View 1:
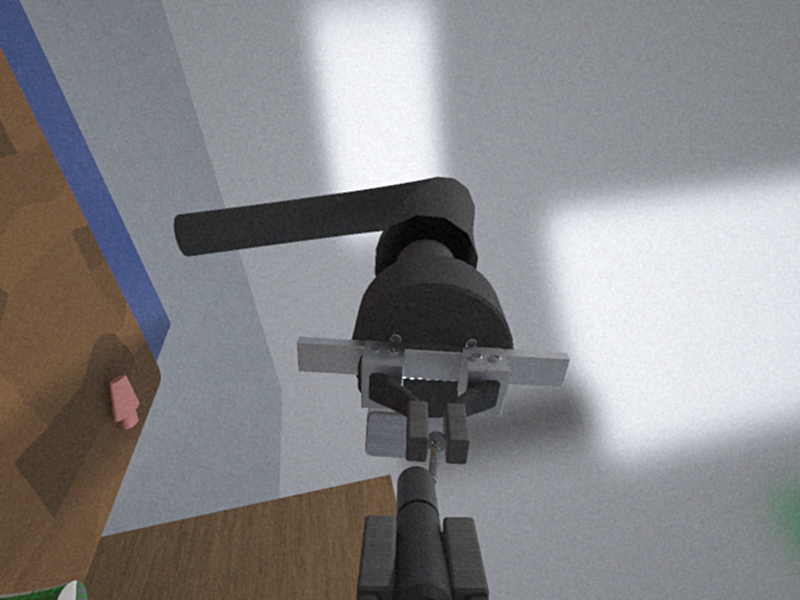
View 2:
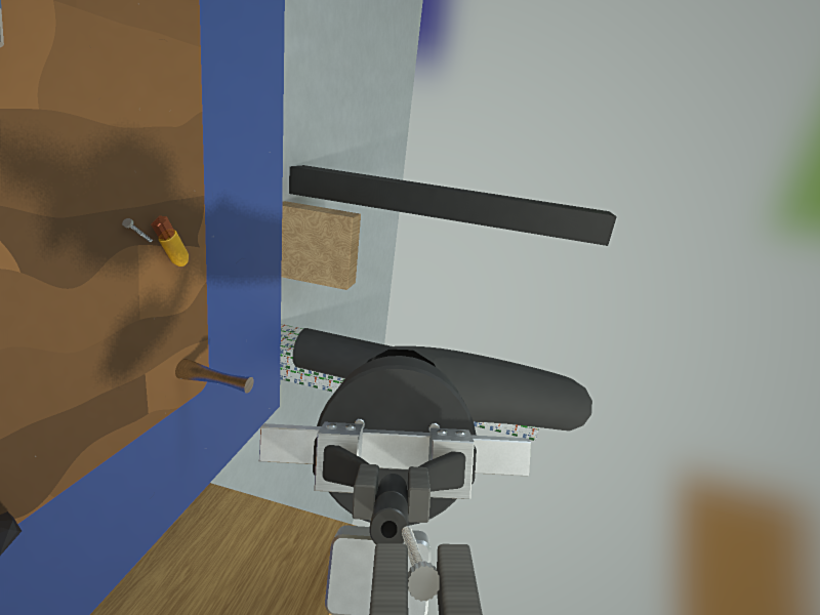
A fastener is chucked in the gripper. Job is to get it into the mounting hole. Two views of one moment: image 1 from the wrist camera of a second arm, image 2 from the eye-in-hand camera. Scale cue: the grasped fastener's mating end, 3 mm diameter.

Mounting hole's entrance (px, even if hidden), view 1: [415, 483]
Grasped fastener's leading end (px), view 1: [431, 481]
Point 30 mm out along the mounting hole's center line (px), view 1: [413, 441]
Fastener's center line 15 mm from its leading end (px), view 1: [434, 456]
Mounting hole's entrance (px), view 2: [389, 529]
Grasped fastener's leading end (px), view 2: [406, 531]
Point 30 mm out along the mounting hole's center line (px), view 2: [384, 577]
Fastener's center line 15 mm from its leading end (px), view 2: [415, 557]
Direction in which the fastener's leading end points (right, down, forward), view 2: [-0.14, 0.10, 0.99]
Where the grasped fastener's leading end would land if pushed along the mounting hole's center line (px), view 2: [406, 529]
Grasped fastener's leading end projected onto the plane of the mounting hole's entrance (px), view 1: [432, 484]
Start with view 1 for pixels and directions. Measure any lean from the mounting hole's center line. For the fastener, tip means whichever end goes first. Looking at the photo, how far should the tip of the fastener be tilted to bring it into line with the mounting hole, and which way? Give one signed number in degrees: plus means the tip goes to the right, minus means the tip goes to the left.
8°
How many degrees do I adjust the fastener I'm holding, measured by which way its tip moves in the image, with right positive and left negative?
8°
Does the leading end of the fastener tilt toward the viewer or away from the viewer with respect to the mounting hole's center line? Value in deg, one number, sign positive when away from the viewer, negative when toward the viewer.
3
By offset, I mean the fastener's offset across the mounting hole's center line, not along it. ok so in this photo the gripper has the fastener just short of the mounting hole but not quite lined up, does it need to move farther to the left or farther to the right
farther to the left
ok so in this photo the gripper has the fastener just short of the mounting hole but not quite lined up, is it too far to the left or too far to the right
too far to the right
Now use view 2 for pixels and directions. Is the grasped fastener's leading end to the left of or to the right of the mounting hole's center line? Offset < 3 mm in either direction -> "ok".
Right
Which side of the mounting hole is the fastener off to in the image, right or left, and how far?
Right, 5 mm
